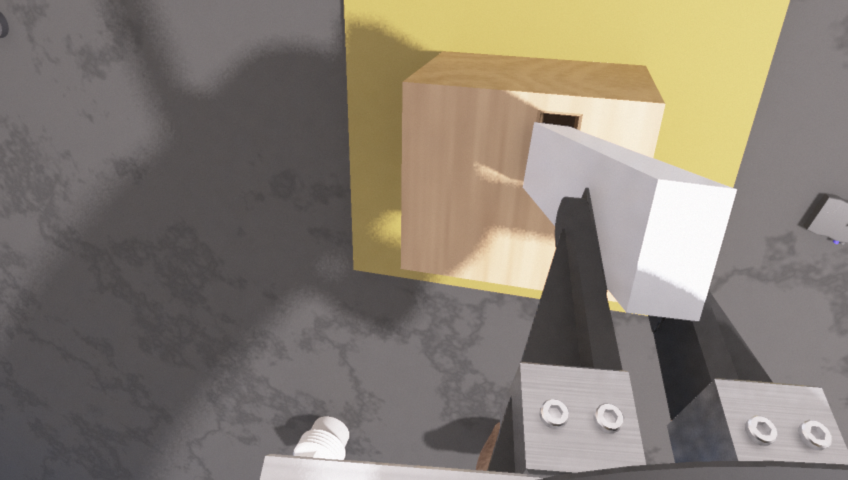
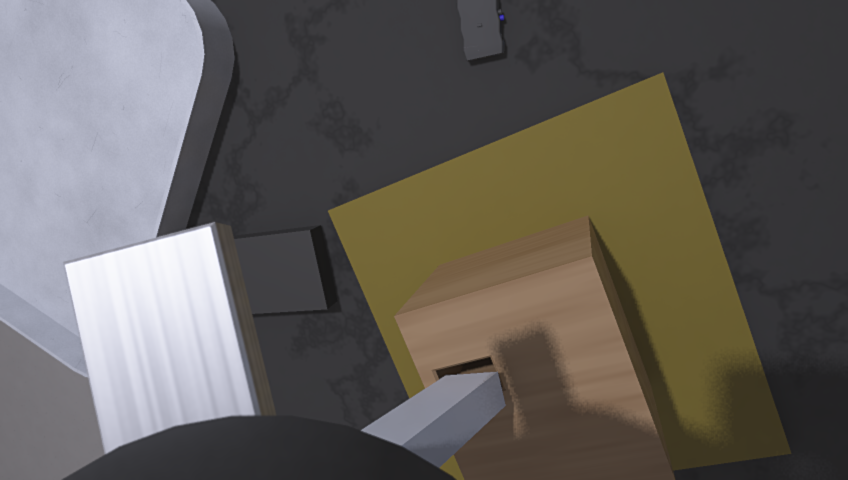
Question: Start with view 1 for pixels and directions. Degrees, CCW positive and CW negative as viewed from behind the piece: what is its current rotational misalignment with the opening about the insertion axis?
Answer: -4.1°

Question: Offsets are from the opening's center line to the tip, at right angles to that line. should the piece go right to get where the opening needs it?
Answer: yes

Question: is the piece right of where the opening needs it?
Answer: no

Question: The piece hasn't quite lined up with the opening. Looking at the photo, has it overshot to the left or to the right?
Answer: It has overshot to the left.

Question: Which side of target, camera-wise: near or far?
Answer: Far.

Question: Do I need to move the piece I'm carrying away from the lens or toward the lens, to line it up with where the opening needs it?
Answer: I need to move it toward the lens.

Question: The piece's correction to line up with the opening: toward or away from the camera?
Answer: Toward

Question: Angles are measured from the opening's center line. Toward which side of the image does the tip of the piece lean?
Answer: Left

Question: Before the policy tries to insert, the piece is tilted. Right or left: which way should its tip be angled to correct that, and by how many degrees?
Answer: Right, 12.7 degrees

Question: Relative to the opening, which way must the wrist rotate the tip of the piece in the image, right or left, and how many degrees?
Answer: Right, 12.7 degrees

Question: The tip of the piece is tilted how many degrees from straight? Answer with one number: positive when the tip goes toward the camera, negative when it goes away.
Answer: -12.1°

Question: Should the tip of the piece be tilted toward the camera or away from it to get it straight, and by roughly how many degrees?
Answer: Toward the camera, 12.1°

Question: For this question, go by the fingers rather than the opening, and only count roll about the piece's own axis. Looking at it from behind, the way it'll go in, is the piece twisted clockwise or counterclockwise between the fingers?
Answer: clockwise

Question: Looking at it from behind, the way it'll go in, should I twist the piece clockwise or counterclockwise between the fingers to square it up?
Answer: counterclockwise

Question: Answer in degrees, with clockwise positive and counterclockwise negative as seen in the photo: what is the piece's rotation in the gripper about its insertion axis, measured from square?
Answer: +2.2°
